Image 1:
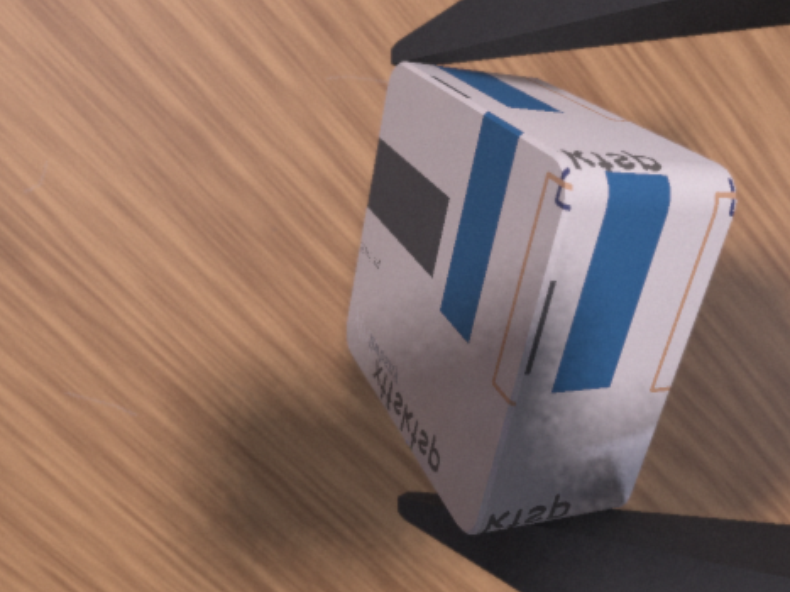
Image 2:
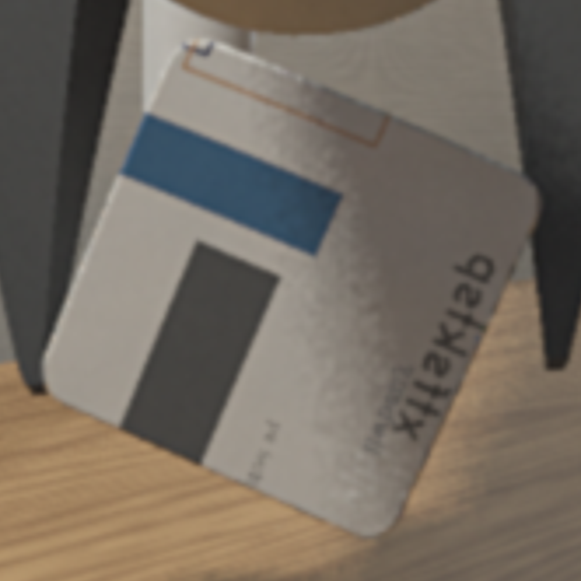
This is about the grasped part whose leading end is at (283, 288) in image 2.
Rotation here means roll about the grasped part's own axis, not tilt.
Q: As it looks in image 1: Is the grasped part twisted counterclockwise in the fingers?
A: no

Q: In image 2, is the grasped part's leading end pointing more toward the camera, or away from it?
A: toward

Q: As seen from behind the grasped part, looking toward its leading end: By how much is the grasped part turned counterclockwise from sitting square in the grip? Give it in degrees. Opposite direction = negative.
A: 27
